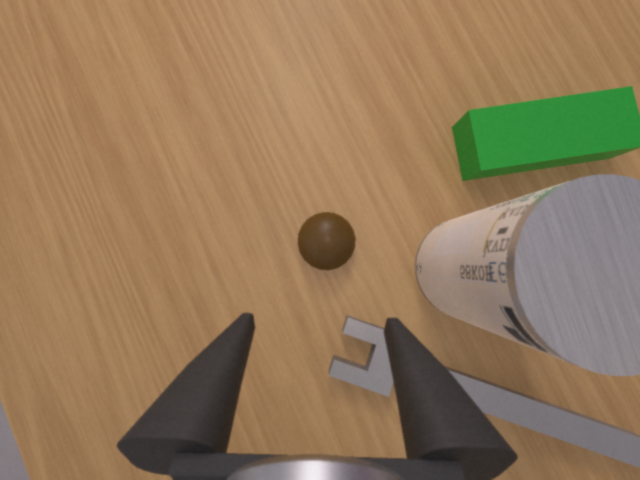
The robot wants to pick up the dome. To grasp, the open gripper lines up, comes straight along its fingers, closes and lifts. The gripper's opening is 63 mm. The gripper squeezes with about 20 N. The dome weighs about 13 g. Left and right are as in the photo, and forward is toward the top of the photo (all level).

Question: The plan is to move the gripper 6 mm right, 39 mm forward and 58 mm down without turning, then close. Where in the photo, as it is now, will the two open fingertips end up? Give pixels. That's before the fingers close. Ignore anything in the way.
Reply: [282, 247] and [372, 250]

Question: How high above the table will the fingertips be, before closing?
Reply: 16 mm

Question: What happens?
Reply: It slips out of the fingers as they lift.

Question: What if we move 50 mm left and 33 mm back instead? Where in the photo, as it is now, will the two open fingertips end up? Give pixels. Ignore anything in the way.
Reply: [146, 392] and [280, 396]

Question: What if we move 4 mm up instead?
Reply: [252, 322] and [386, 326]

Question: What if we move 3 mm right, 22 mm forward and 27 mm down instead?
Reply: [269, 273] and [378, 277]
